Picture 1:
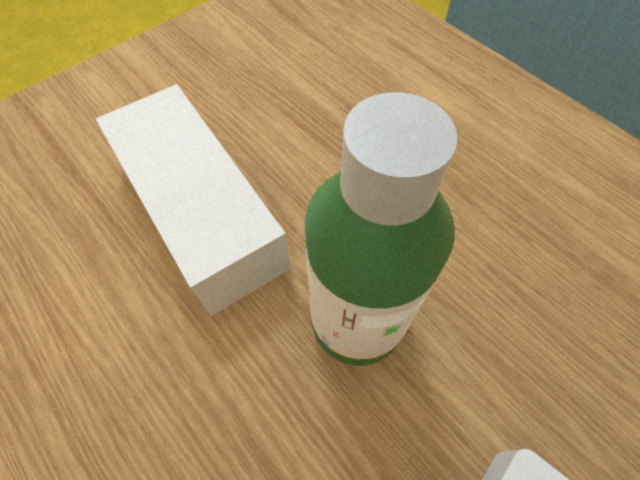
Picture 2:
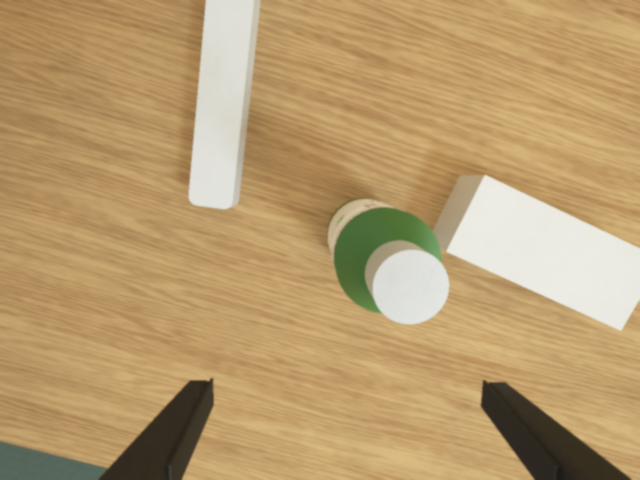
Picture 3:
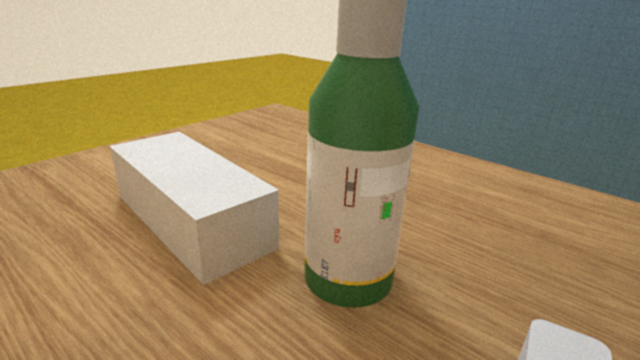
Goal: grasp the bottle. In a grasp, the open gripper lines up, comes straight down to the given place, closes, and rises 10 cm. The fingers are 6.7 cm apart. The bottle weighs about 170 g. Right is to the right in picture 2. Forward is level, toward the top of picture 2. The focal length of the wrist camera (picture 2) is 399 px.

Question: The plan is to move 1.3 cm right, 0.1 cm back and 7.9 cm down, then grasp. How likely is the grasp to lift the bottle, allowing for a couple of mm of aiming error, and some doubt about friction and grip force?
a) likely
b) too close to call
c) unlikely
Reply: c
